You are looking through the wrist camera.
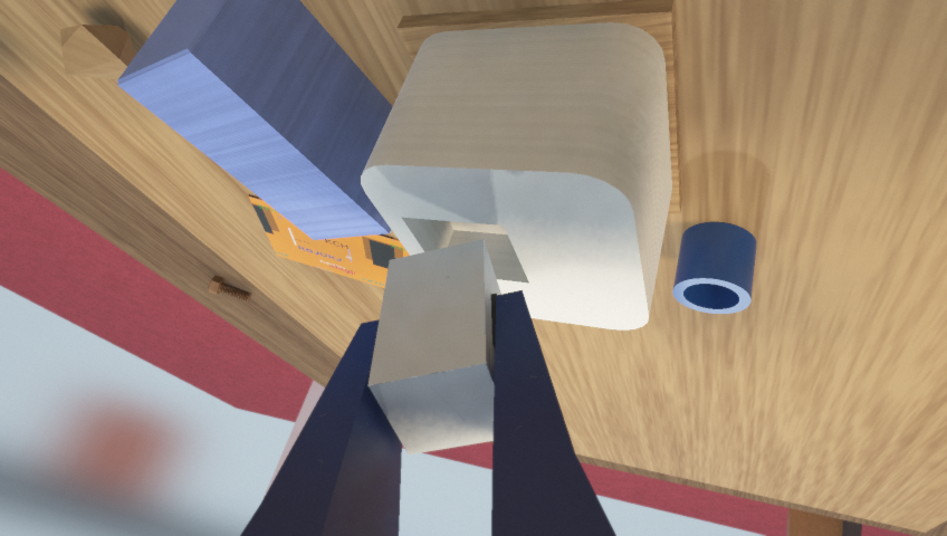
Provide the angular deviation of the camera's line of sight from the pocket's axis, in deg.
63
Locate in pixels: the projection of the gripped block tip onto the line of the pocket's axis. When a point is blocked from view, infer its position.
(454, 291)
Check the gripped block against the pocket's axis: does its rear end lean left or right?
Right
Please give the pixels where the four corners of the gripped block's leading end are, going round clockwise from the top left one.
(389, 259), (483, 238), (506, 309), (420, 327)
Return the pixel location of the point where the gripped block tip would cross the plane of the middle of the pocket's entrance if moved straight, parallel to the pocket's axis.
(464, 245)
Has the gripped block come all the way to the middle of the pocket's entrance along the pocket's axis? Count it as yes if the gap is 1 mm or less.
No
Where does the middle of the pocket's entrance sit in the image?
(467, 251)
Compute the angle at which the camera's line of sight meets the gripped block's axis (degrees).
41
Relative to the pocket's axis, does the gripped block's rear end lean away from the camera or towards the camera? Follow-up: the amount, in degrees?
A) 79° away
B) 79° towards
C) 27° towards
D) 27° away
C
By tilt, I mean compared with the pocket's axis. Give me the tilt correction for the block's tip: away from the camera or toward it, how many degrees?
Toward the camera, 27°
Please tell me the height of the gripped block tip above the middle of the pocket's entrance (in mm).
10.9
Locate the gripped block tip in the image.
(450, 285)
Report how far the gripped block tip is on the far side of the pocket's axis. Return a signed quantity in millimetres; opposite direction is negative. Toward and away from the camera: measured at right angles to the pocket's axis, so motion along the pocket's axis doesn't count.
-2.4
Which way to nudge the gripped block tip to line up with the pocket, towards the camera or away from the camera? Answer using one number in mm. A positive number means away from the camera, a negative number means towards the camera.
2.4
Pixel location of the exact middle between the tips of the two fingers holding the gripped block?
(448, 323)
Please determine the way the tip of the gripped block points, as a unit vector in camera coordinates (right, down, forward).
[0.00, -0.63, 0.78]
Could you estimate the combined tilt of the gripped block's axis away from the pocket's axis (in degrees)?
29
